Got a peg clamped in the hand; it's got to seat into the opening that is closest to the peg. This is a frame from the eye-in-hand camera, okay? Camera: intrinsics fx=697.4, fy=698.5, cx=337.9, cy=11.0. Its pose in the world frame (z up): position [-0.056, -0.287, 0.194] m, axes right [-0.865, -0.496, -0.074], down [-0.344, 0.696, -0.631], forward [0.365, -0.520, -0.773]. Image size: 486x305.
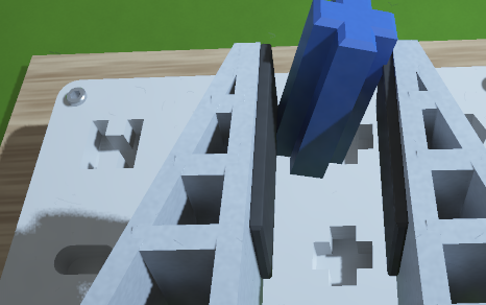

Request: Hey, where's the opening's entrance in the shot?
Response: (342, 255)
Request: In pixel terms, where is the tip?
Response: (305, 149)
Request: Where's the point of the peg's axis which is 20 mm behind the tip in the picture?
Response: (336, 68)
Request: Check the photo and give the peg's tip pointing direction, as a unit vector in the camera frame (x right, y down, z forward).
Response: [-0.27, 0.74, 0.62]
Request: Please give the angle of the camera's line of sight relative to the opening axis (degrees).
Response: 20
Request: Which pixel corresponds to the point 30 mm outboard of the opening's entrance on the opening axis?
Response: (330, 193)
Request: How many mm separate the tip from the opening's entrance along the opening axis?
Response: 39 mm
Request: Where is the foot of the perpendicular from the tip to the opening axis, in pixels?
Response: (326, 170)
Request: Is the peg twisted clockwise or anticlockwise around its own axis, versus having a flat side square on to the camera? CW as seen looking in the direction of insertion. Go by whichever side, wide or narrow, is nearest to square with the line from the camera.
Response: Anticlockwise
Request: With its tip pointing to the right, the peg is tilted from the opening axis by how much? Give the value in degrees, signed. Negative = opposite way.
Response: -22
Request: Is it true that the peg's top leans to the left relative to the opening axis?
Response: No
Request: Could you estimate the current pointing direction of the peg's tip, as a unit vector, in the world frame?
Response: [0.20, 0.33, -0.92]
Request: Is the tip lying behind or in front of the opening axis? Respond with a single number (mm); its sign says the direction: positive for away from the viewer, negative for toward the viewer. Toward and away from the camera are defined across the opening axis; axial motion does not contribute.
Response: 5
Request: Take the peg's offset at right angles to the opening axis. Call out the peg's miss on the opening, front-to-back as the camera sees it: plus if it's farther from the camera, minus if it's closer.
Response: +5 mm
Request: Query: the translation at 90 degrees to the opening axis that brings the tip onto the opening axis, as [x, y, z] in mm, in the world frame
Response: [-5.3, 1.7, 0.0]
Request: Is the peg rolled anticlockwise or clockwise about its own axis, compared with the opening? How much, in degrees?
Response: 2° anticlockwise
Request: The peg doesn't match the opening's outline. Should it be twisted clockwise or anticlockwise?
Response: clockwise
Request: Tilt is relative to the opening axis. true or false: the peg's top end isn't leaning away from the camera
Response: false
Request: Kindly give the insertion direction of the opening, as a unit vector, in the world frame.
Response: [0.00, 0.00, -1.00]
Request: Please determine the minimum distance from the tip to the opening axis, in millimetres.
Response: 6
